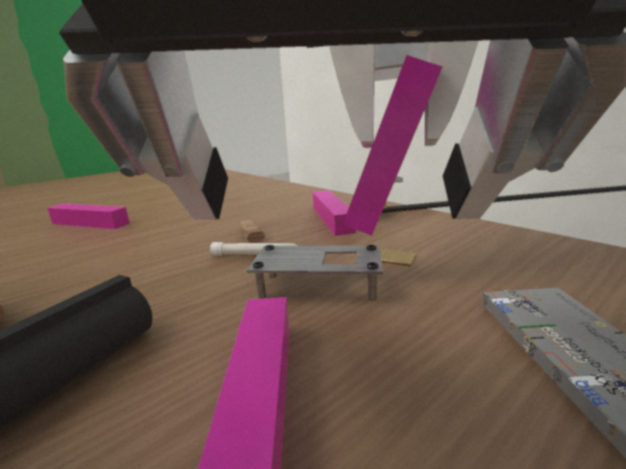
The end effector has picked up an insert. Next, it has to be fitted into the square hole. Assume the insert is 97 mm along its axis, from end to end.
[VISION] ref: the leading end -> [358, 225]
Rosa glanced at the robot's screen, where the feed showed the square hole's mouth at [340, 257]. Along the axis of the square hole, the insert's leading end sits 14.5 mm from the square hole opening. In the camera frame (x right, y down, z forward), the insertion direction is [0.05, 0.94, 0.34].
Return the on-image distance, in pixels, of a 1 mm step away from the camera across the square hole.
0.7

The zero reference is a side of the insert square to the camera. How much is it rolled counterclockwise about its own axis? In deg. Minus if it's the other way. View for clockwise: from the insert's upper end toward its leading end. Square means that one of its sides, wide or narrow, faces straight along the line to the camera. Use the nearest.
2

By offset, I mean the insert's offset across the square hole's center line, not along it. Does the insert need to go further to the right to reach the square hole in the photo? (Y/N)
N

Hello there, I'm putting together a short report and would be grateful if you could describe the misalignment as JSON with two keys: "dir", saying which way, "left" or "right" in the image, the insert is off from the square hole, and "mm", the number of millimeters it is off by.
{"dir": "right", "mm": 11}

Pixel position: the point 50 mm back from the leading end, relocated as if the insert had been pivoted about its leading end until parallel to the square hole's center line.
[357, 144]

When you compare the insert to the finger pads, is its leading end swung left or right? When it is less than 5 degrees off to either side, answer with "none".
left

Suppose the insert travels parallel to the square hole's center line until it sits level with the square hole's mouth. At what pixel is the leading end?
[358, 246]

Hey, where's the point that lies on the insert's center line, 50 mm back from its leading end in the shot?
[388, 149]

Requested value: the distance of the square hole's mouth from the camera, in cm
20.8 cm

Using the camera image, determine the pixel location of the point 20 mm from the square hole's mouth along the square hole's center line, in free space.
[339, 226]

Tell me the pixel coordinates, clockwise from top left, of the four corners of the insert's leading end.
[345, 216], [372, 226], [371, 235], [342, 224]

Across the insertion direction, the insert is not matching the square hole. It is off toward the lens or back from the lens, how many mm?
Back from the lens, 16 mm.

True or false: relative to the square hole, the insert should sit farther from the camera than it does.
False

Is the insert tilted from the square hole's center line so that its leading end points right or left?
left
